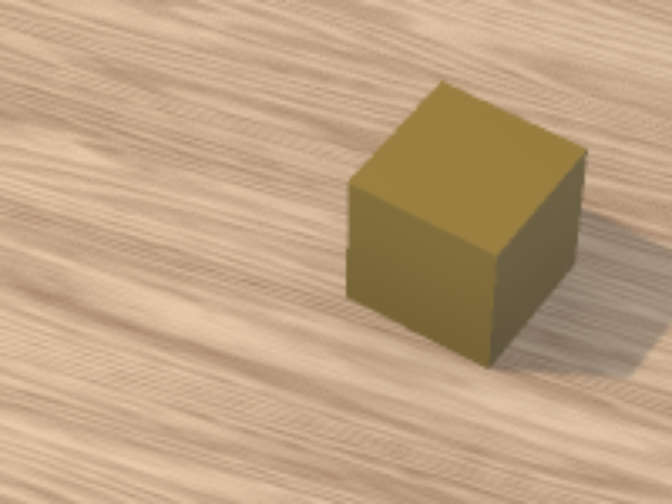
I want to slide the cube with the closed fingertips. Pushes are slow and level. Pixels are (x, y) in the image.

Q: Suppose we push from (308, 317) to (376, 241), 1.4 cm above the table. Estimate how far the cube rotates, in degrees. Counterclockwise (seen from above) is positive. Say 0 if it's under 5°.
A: -26
